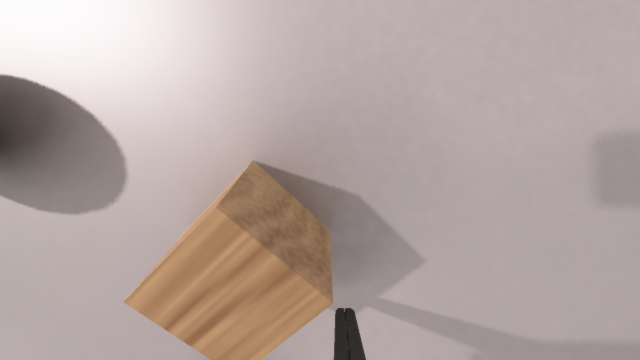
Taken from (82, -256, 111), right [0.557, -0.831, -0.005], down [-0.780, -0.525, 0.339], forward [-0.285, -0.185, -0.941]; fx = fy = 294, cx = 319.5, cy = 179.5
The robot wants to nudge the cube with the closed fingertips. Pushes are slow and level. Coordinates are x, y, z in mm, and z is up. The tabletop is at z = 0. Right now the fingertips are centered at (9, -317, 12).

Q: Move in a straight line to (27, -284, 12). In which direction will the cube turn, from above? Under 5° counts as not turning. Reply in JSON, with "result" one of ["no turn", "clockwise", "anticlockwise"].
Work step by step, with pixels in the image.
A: The push goes from (344, 311) to (301, 242).
In the image, it goes mostly up.
The center of mass is at (246, 258). Projected to the push's height, it's at (252, 244).
The push's line passes right of the center of mass.
Pushing up, right of the center of mass, turns it counterclockwise.
Answer: {"result": "anticlockwise"}

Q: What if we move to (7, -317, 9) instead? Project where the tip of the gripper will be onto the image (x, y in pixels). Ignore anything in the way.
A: (342, 308)

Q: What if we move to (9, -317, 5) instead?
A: (343, 299)

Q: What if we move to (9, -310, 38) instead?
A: (333, 359)
